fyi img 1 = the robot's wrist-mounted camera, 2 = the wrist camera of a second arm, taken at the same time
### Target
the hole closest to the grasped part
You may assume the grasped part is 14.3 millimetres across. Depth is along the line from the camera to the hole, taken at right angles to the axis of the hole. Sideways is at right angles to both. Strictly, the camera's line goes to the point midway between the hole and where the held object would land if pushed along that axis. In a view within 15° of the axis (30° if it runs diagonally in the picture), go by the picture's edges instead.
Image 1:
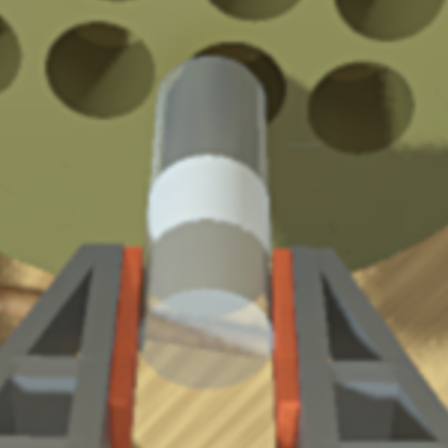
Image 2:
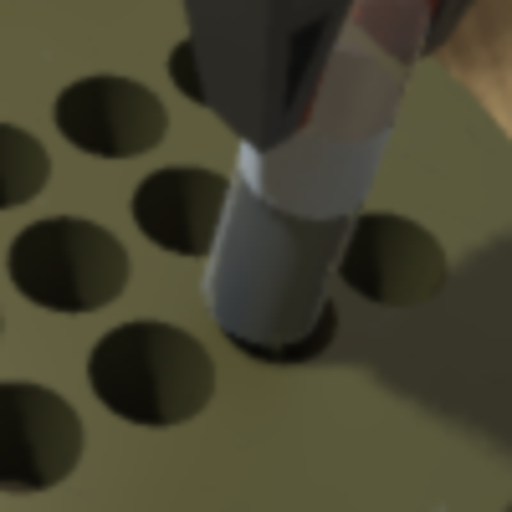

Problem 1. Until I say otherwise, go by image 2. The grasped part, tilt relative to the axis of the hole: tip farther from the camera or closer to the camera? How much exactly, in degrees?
Farther, 1°
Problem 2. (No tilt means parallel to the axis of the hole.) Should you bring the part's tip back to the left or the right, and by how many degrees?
The right, 2°
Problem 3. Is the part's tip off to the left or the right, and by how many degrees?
The left, 2°
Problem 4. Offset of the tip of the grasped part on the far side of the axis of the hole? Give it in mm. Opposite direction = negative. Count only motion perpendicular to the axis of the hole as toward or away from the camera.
-2
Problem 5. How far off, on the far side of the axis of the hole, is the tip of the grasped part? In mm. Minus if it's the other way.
-2
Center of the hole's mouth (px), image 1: (232, 90)
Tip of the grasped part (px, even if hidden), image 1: (211, 99)
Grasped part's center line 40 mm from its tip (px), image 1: (207, 289)
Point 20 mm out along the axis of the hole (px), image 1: (232, 168)
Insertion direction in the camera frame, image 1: [-0.02, -0.58, 0.81]
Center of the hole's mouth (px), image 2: (276, 313)
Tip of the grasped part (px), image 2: (260, 299)
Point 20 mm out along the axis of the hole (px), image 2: (308, 204)
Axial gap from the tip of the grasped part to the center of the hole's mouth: 4 mm
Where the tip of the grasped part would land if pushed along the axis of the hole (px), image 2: (254, 320)
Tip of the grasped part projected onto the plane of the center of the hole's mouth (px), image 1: (211, 84)
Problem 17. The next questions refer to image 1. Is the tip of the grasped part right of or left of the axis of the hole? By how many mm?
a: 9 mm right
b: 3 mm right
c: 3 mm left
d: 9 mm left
c
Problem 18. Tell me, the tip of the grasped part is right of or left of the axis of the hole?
Left
